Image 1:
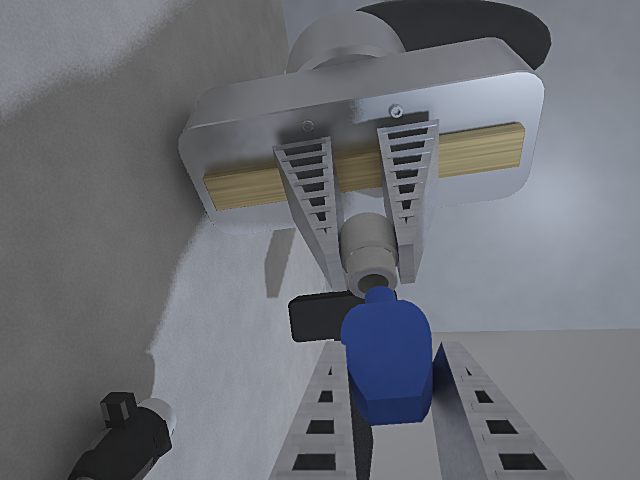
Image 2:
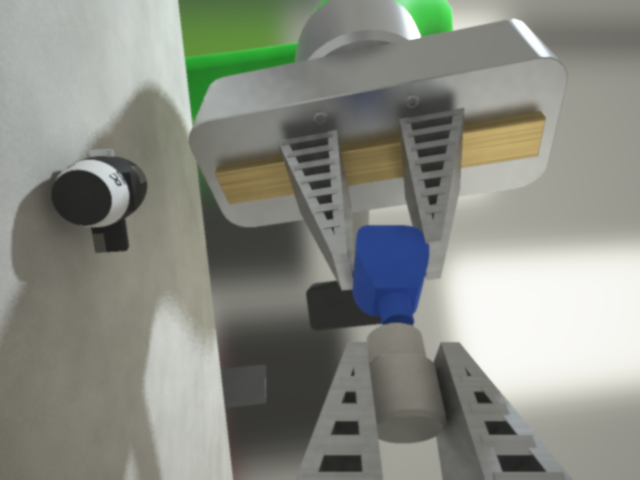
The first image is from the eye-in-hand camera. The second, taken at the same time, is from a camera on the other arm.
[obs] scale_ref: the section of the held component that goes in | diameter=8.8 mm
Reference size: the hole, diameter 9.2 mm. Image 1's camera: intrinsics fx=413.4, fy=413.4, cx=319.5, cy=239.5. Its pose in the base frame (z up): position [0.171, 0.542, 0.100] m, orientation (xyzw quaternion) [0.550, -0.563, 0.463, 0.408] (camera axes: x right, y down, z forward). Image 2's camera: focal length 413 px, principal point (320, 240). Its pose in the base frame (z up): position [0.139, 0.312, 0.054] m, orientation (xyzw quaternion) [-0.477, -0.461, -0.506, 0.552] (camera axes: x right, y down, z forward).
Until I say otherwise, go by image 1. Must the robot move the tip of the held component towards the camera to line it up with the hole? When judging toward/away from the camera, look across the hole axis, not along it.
Yes
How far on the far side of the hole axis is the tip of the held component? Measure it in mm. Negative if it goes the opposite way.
1.2
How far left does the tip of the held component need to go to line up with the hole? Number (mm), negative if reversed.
1.5
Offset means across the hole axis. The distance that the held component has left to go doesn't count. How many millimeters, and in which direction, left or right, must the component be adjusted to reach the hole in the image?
1.5 mm, left
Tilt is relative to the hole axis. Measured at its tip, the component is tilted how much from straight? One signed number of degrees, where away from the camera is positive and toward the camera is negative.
+2°
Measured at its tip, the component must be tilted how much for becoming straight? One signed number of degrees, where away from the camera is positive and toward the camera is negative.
-2°
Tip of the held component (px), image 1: (379, 295)
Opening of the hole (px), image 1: (373, 284)
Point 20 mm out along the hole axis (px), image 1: (380, 342)
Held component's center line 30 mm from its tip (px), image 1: (392, 391)
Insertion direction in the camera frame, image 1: [0.00, -0.68, 0.74]
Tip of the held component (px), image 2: (398, 324)
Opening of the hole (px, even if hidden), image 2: (393, 338)
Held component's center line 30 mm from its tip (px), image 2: (384, 248)
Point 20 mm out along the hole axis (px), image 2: (385, 280)
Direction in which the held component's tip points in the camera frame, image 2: [0.00, 0.67, -0.75]
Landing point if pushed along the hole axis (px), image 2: (400, 335)
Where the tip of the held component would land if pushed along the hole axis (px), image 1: (378, 286)
